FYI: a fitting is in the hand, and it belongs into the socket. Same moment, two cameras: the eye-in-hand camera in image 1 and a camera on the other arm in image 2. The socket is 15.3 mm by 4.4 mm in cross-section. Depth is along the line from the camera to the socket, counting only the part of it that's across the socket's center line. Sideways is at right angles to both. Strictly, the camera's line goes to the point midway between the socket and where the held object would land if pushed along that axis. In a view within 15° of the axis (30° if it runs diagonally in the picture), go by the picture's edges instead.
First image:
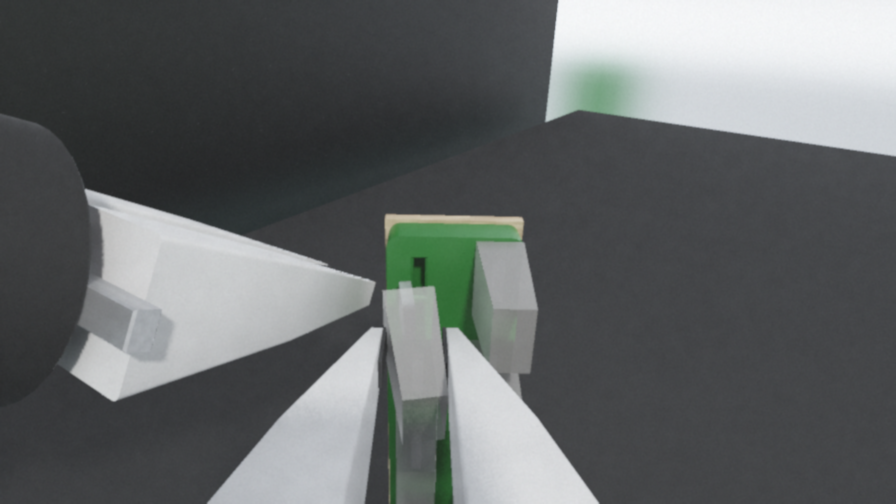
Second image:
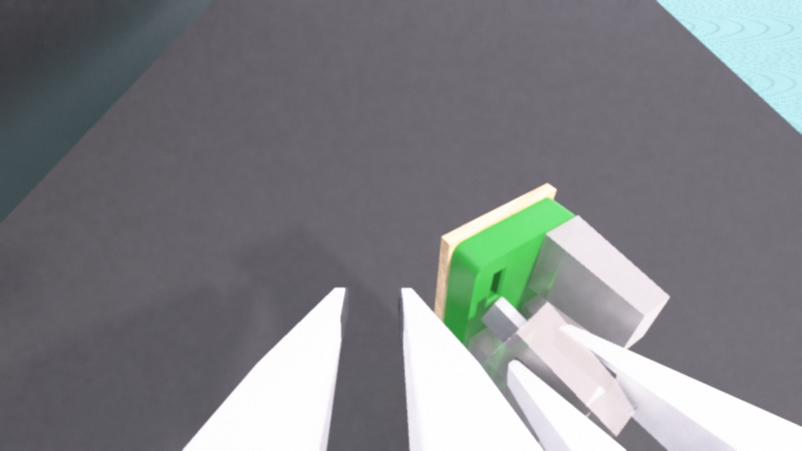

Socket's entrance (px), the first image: [419, 278]
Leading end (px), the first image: [404, 295]
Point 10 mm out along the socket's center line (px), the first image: [418, 291]
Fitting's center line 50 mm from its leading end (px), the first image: [423, 416]
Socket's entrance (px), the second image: [496, 285]
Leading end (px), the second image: [491, 308]
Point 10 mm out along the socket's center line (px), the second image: [516, 304]
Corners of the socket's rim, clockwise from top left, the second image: [495, 274], [504, 269], [497, 295], [489, 301]
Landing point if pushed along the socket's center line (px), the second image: [483, 301]
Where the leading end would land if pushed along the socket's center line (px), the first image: [404, 290]
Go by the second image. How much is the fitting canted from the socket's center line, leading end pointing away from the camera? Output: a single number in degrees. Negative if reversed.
-18
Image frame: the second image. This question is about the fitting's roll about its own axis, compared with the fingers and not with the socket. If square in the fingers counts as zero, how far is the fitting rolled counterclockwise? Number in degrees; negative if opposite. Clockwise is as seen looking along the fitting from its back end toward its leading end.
-1
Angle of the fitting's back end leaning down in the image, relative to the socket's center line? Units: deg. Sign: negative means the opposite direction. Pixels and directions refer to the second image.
1
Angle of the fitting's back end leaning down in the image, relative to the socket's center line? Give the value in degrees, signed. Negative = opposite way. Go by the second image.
1
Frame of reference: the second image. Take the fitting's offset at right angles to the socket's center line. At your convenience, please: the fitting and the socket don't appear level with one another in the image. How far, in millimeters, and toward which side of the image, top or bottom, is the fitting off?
Toward the bottom, 7.1 mm
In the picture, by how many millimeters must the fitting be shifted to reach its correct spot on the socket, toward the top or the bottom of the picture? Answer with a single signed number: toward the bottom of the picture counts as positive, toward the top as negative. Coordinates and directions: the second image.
-7.1 mm
